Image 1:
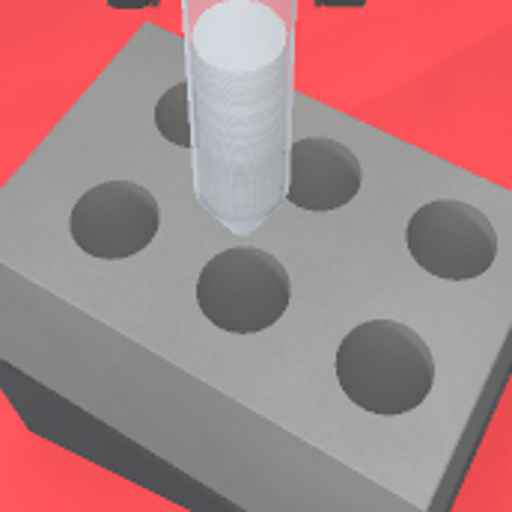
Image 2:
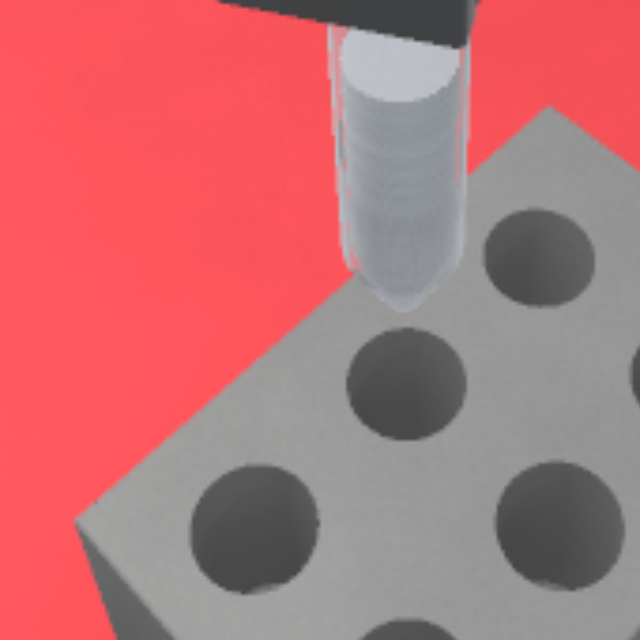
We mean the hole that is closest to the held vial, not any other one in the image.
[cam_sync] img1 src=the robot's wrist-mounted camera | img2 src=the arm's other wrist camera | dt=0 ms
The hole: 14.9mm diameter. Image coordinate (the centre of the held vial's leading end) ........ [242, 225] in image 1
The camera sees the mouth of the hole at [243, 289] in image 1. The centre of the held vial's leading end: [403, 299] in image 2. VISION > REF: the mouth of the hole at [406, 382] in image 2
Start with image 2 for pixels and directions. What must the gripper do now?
It's lined up and straight, so push it straight in.
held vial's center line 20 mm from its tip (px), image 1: [241, 147]
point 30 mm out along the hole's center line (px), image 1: [241, 184]
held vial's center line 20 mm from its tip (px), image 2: [402, 199]
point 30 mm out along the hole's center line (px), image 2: [405, 248]
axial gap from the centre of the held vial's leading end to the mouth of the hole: 19.4 mm
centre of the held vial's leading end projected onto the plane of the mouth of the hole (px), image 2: [404, 382]
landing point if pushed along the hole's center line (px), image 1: [243, 290]
